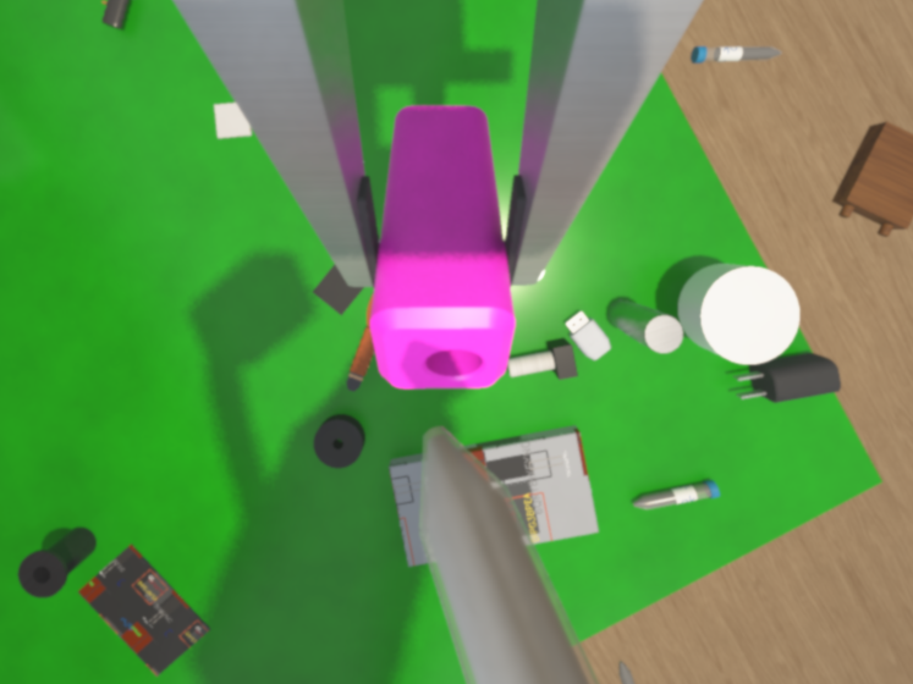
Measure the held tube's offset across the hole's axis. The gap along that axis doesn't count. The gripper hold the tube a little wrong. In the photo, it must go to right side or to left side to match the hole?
Right side

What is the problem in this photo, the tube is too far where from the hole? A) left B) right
A

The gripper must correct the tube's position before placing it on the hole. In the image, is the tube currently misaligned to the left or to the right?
To the left

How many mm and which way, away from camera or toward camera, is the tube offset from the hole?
27.3 mm toward the camera.

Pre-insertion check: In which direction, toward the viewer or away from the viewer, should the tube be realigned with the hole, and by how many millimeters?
Away from the viewer, 27.3 mm

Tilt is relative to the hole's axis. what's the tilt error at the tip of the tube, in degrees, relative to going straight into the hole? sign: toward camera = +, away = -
-4°

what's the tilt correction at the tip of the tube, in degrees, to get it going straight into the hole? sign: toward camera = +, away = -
+4°

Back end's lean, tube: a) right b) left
a

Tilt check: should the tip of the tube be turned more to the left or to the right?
right
